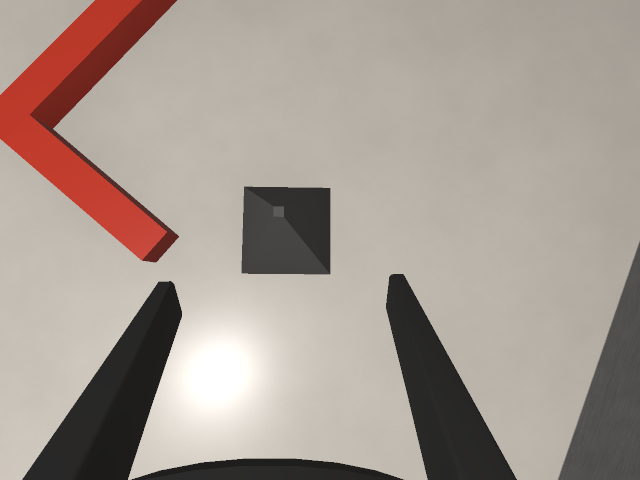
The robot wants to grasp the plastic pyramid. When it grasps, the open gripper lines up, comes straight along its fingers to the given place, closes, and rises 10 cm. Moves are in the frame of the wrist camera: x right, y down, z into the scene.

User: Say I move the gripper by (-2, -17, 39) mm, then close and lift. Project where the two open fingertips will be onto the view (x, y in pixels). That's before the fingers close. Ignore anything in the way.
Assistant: (203, 249) and (368, 244)

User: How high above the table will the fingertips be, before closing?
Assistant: 50 mm

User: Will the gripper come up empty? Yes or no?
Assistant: Yes

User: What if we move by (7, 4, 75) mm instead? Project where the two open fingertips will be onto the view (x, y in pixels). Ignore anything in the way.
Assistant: (239, 284) and (377, 280)

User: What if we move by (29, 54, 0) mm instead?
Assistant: (257, 444) and (465, 435)
